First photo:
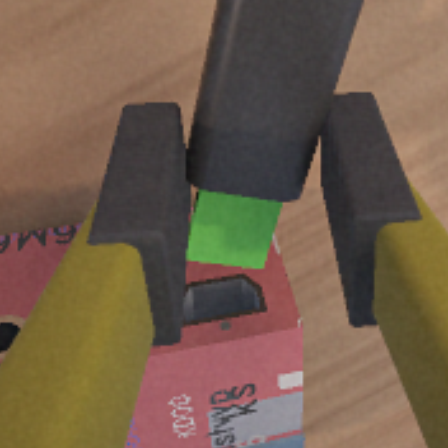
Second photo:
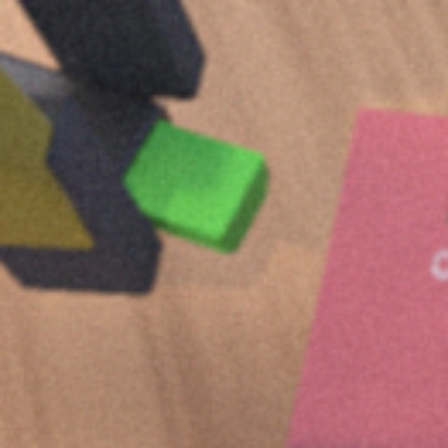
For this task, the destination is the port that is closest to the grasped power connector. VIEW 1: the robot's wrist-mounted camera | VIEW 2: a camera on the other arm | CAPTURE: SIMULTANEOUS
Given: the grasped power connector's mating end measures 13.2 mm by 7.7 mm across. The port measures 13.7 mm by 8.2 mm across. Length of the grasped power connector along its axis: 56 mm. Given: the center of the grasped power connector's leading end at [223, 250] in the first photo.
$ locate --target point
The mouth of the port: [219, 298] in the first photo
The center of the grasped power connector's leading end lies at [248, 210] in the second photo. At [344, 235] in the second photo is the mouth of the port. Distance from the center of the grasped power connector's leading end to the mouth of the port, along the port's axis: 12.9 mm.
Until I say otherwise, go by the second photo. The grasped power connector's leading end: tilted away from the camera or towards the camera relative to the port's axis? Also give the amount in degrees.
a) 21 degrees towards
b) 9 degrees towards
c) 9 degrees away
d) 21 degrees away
b
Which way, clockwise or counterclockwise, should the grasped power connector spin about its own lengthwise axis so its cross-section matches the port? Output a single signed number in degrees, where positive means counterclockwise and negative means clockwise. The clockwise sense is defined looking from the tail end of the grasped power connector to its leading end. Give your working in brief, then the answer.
Across its leading end, its midline runs from [225, 252] to [269, 170]
Matched to the port, that would run from [224, 248] to [270, 174]
So it's rolled about 8° clockwise
So: 8
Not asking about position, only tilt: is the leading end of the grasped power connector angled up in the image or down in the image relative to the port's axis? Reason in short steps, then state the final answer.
Leading end at [248, 210]
10 mm back along its center line: [180, 187]
If it were straight, that would be at [172, 202]
The difference has a component of 15.6 px up in the image
At about 7.55 px/mm, that's 15.6 / 7.55 = 2.1 mm
Its tail end leans asin(2.1 / 10) = 12° that way, so its leading end points down in the image
So: Down
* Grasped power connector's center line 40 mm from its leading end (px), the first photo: [278, 41]
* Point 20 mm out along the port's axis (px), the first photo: [211, 216]
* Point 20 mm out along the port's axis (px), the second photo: [193, 218]
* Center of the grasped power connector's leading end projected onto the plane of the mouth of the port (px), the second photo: [346, 221]
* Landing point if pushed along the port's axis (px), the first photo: [228, 301]
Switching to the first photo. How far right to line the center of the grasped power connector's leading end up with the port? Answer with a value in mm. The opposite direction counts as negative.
-1.5
